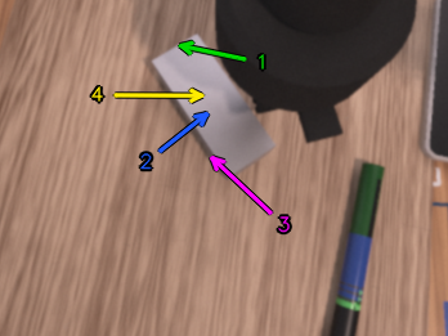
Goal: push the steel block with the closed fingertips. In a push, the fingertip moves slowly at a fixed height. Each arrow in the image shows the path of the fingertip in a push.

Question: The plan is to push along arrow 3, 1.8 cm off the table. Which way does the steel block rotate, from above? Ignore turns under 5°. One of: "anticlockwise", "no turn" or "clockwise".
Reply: clockwise
